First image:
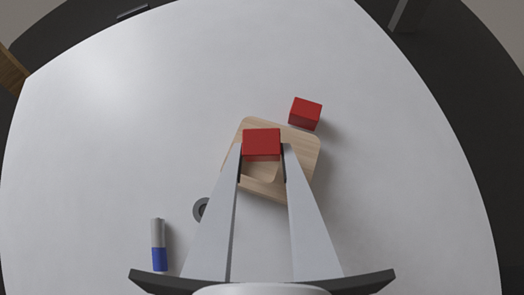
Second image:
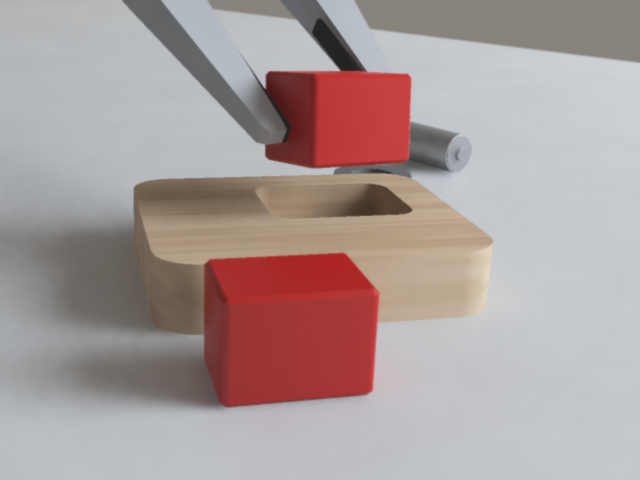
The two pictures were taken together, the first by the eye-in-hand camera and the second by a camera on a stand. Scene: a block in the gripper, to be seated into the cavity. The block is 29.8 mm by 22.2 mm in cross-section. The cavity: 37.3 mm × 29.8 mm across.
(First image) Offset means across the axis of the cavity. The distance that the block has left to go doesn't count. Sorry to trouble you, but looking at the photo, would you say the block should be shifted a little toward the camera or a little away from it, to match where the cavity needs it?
toward
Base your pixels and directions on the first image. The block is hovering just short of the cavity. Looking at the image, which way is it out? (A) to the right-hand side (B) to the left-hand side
A
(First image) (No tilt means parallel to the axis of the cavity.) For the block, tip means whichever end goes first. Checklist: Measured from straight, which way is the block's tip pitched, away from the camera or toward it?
The tip is pitched 6.5° away from the camera.
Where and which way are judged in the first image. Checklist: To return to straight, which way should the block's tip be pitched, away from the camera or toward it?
The tip should be pitched 6.5° toward the camera.
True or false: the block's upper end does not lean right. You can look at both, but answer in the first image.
true
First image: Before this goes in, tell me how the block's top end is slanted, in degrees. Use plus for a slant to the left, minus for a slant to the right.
+3.3°
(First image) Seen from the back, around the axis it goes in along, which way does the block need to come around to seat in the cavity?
Clockwise
